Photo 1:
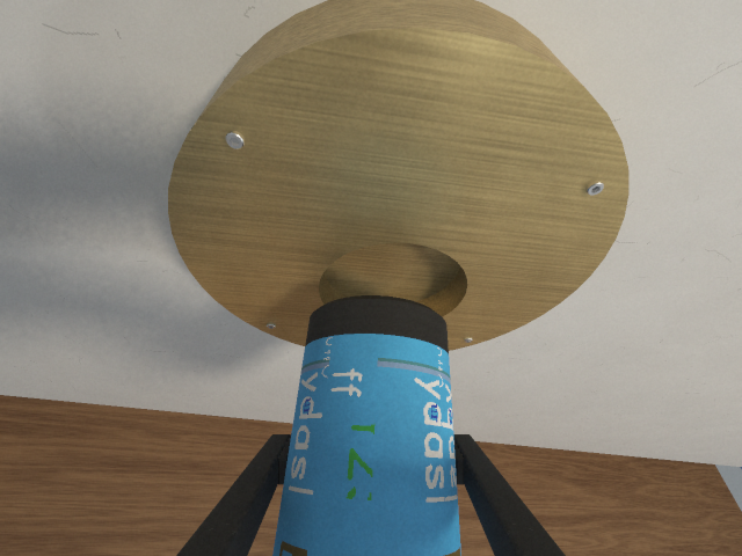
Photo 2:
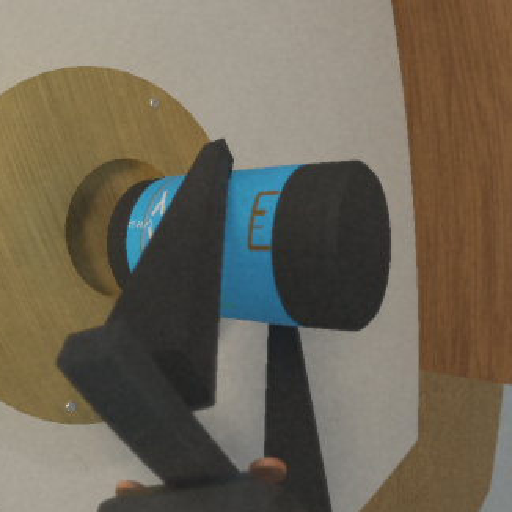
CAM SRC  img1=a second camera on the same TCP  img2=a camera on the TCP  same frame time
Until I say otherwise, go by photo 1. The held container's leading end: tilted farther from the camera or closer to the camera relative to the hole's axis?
Closer
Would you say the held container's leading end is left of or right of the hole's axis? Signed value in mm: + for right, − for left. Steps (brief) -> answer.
Leading end at [377, 322], hole at [392, 293]
Gap along the axis ≈ 12.2 mm
Pushed straight in, it lands at [377, 294]
Its miss has a component of 15.1 px left
Scale that way ≈ 2.63 px/mm
Offset = 15.1 / 2.63 = 5.7 mm
Answer: -5.7
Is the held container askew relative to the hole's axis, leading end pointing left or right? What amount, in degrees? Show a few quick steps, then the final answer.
Leading end at [377, 322]
50 mm back along its center line: [369, 488]
If it were straight, that would be at [380, 488]
The difference has a component of 11.4 px left
At about 3.66 px/mm, that's 11.4 / 3.66 = 3.1 mm
Its tail end leans asin(3.1 / 50) = 4° that way, so its leading end points right
Answer: 4° right
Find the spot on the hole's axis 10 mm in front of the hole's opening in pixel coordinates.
[393, 316]
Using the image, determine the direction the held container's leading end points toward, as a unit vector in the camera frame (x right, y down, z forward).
[0.05, -0.88, 0.48]
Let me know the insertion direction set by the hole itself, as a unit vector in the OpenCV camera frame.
[0.00, -0.79, 0.61]
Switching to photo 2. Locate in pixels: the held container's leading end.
[153, 242]
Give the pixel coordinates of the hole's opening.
[129, 229]
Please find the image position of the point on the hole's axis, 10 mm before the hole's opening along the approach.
[142, 230]
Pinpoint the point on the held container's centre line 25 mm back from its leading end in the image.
[203, 243]
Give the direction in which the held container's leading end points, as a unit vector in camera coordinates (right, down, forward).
[-0.86, 0.02, 0.52]
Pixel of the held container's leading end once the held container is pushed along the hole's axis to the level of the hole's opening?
[136, 240]
